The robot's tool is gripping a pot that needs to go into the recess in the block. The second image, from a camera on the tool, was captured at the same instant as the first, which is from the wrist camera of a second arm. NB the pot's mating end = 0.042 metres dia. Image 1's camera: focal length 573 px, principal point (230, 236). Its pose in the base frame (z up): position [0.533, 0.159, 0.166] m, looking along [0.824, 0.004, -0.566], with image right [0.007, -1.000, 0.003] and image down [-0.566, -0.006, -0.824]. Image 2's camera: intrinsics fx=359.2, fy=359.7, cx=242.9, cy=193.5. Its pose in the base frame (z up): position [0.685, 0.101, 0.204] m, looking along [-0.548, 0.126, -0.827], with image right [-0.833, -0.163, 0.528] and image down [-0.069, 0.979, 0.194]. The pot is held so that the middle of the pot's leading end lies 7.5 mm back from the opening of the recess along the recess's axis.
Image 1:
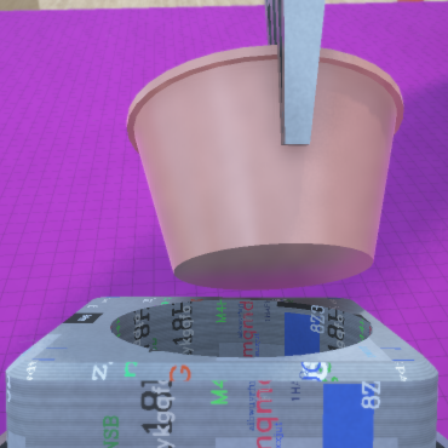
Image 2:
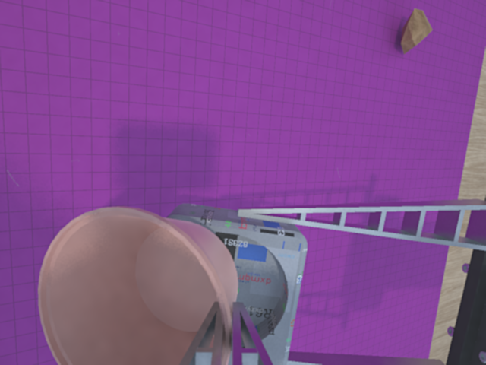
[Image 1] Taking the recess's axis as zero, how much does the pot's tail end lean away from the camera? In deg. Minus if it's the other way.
20
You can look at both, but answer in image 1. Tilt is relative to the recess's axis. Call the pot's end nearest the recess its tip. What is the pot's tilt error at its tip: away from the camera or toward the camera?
The tip is off by 20° toward the camera.
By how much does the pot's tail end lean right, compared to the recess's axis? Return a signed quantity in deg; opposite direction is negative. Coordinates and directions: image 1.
-4
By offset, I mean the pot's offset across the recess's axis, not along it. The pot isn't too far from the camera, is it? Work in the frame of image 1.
Yes, it is.
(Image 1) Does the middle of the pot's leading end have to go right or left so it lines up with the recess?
left
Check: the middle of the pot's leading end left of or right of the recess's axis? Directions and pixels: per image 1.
right
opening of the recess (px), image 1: (240, 322)
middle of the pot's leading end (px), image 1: (272, 270)
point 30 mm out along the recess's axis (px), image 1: (242, 158)
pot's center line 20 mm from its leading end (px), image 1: (267, 183)
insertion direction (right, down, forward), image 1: [-0.01, 1.00, 0.06]
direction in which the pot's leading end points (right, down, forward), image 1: [0.04, 0.96, -0.29]
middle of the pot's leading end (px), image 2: (183, 277)
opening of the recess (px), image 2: (227, 293)
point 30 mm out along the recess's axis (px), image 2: (226, 333)
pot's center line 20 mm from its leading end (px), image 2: (152, 298)
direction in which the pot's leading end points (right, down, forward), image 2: [0.32, -0.11, 0.94]
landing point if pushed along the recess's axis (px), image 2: (186, 270)
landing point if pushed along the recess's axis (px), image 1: (272, 305)
